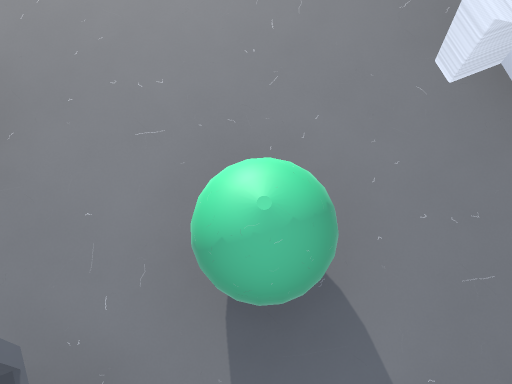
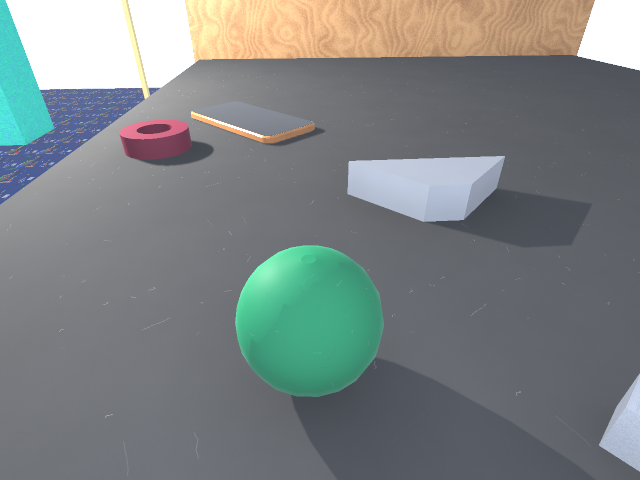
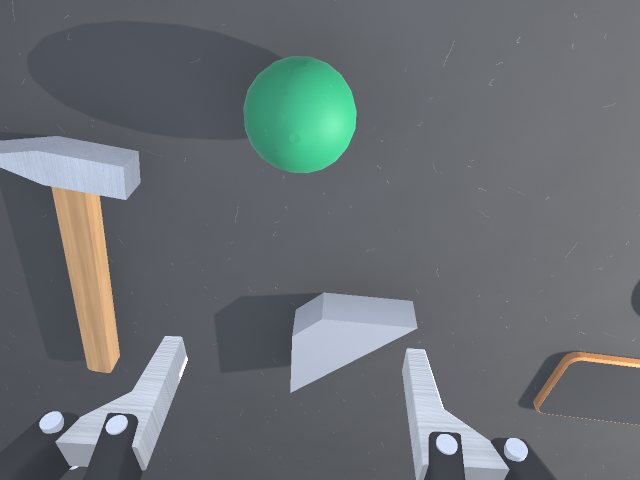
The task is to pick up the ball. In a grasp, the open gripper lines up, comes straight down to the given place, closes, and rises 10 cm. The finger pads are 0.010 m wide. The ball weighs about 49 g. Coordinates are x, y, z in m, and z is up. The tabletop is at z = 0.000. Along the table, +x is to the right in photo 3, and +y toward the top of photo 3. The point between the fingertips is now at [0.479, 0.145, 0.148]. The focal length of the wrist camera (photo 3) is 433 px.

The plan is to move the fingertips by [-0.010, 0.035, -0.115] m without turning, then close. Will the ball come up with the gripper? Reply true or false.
true
